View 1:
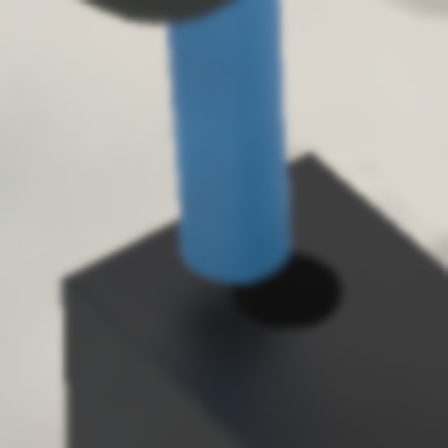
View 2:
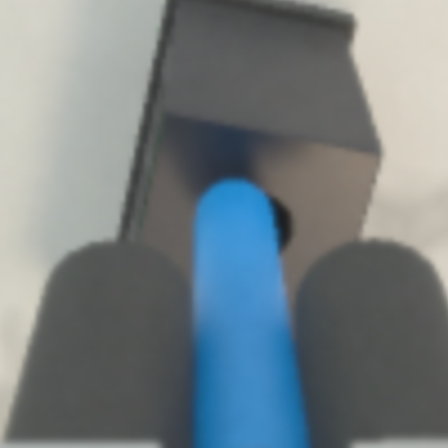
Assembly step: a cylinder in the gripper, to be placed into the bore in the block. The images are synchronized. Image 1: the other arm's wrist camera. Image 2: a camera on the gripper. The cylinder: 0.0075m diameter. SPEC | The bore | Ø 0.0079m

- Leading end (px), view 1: [236, 253]
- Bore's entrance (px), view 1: [286, 290]
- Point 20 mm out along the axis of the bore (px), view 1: [299, 69]
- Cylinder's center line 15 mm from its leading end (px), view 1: [226, 76]
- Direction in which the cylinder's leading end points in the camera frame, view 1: [0.02, 0.72, 0.69]
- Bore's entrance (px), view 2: [255, 227]
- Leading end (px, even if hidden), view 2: [233, 215]
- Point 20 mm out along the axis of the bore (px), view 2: [260, 319]
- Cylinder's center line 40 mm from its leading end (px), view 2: [246, 388]
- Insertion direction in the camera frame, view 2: [-0.01, -0.41, 0.91]
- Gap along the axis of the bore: 0.0033 m
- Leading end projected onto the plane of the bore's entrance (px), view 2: [233, 201]
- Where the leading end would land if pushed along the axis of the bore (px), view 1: [234, 288]

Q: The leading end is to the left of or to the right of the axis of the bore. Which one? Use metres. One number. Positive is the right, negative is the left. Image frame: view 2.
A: -0.0021

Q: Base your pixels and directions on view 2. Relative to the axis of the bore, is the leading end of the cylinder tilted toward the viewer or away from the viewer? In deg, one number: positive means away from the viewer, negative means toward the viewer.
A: 6

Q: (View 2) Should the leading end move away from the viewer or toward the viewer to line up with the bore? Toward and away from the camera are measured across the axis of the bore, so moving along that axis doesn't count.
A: Away

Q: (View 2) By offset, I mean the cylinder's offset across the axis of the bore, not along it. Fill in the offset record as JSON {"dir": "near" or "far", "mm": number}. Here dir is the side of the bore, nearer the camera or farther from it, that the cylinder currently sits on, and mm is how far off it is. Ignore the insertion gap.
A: {"dir": "near", "mm": 2.9}

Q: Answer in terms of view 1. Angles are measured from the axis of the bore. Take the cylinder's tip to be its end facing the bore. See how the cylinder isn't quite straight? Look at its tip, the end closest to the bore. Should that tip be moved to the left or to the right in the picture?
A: Left

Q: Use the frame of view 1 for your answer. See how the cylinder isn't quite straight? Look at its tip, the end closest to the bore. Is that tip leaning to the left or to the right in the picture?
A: Right
